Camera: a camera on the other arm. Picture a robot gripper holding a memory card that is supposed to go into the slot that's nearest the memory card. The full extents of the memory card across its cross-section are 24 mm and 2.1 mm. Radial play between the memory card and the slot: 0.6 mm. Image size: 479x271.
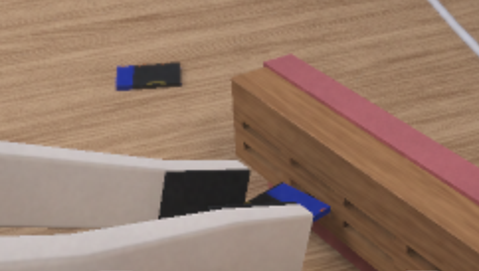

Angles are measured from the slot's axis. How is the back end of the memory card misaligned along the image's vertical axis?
Tilted down
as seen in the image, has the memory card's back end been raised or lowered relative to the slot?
it's been lowered.
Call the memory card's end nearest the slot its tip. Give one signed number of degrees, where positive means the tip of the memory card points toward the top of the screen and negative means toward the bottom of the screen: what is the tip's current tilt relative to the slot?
8
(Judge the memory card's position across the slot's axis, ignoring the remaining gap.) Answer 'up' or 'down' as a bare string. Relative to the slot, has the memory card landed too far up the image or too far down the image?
up
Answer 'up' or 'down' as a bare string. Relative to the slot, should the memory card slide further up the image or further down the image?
down
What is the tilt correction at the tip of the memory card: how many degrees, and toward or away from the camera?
3° toward the camera
